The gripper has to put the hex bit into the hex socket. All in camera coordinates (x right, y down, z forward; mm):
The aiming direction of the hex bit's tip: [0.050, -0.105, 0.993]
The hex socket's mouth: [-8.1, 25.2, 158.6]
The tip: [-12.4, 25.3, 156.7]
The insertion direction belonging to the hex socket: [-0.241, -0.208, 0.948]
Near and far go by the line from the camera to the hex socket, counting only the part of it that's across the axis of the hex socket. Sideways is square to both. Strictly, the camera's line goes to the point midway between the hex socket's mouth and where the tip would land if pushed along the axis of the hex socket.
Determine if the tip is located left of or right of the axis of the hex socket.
Left
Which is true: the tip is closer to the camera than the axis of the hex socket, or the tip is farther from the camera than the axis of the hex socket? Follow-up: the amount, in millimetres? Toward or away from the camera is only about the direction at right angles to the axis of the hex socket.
Closer, 2 mm
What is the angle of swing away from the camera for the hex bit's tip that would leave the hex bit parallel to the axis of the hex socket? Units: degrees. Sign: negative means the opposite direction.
-13
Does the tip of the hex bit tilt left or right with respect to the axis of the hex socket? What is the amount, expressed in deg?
Right, 13 degrees
